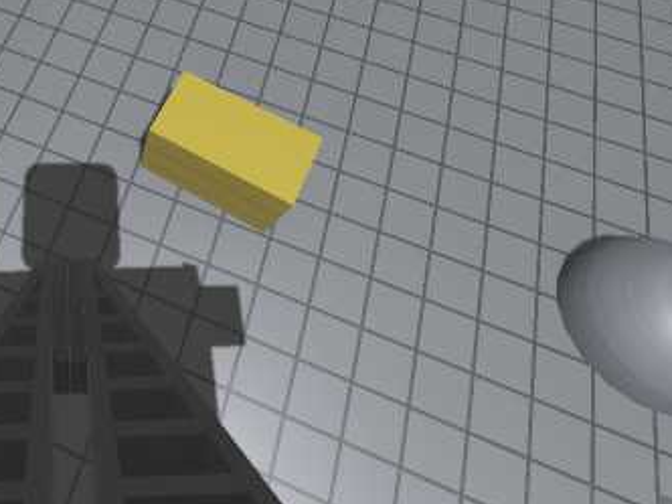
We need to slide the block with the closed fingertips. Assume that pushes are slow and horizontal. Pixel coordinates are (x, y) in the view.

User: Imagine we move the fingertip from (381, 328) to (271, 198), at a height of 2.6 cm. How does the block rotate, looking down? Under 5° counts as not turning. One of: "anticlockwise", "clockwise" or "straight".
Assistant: straight
